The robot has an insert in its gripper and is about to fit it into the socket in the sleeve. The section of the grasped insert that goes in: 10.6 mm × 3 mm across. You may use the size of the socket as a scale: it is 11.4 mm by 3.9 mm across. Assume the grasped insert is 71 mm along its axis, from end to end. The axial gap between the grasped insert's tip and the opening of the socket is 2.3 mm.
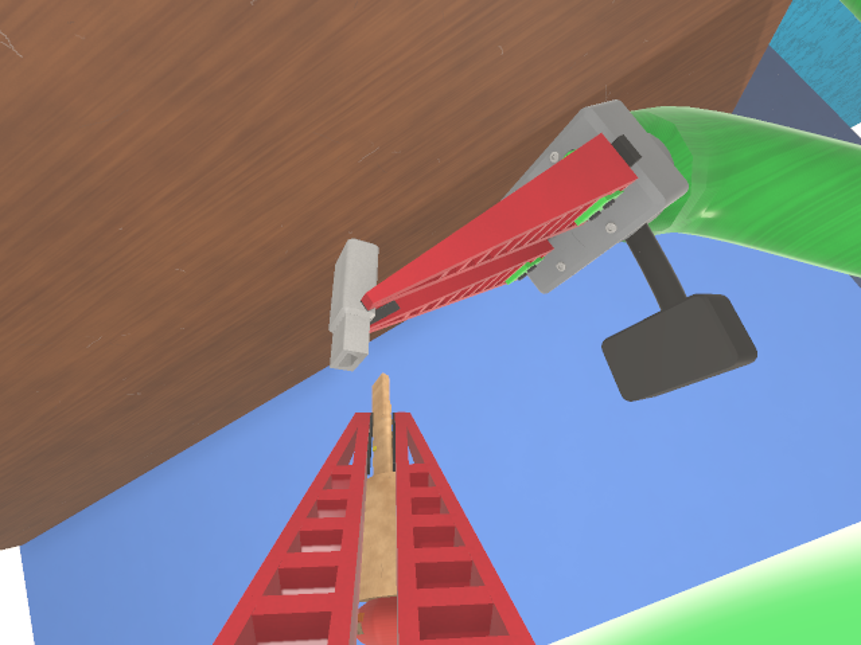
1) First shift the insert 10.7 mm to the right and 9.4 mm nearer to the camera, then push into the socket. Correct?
No. That move goes the wrong way. Tilt the insert's back end 2.7° to the left and 7.2° further from the camera, pivoting on its leading end. Shift the insert 10.7 mm to the left and 9.4 mm nearer to the camera. Then slide it straight in.
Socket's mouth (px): [348, 361]
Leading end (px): [381, 380]
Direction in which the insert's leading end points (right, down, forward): [-0.08, -0.83, 0.55]
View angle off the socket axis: 67.2°
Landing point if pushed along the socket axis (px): [381, 373]
